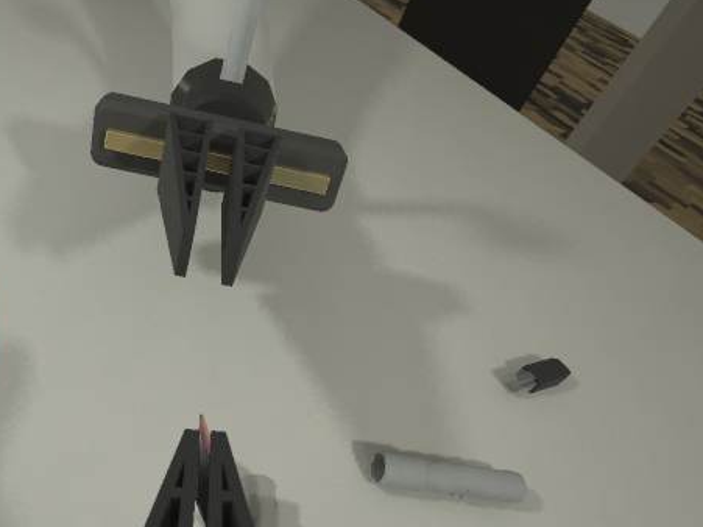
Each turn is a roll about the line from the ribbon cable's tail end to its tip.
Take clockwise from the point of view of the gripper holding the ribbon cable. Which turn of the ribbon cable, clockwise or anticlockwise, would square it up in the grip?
clockwise

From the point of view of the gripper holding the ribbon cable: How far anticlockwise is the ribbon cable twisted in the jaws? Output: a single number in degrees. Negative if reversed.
19.9

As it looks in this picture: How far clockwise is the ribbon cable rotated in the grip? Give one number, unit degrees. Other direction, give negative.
-19.9
